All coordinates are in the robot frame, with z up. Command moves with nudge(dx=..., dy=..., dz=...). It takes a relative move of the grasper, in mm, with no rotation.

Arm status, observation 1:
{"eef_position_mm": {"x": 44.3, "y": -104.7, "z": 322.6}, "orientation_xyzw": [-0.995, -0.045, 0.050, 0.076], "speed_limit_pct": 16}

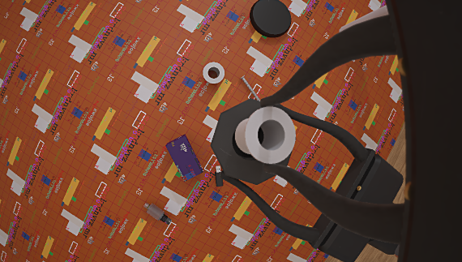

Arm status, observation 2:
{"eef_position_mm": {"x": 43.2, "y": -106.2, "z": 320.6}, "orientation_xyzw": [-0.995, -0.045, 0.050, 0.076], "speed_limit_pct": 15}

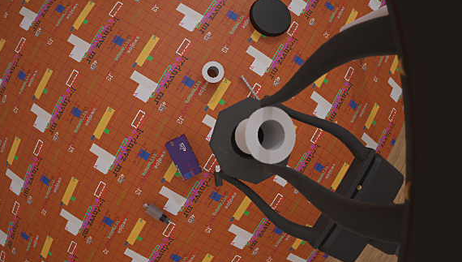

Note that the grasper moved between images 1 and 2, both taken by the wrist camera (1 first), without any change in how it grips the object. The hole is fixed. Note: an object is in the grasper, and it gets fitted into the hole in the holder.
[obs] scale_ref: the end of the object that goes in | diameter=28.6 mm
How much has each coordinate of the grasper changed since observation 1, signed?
{"x": -1.1, "y": -1.5, "z": -2.0}
